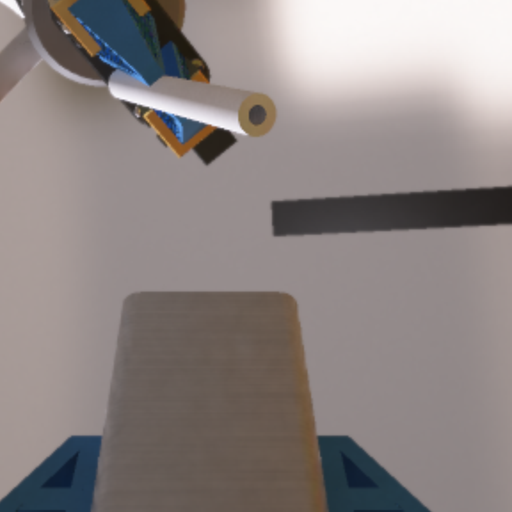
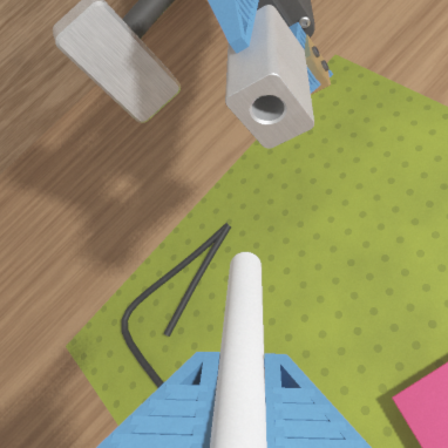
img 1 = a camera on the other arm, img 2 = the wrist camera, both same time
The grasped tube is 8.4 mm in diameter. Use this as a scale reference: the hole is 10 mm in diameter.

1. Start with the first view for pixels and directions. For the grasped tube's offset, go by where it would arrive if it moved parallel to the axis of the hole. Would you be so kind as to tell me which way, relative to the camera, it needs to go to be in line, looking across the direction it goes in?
Away from the camera

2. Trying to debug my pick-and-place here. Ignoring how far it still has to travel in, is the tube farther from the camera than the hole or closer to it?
Closer

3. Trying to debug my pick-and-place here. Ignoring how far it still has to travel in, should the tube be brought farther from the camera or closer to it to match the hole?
Farther

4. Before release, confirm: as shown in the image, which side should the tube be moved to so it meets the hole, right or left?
Left

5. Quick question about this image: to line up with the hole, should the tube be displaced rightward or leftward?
It should be displaced leftward.

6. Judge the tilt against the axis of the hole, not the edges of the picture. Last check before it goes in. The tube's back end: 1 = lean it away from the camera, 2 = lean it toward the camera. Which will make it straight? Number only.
2

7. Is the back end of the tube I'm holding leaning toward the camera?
No.

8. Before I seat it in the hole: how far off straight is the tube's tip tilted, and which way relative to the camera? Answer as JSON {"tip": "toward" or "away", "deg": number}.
{"tip": "toward", "deg": 17}

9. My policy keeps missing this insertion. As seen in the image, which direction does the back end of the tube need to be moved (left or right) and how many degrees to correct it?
Right, 27 degrees

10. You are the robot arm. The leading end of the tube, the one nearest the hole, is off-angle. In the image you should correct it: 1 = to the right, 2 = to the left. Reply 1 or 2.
2

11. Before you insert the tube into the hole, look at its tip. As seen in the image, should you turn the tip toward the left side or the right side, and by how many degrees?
The left side, 27 degrees
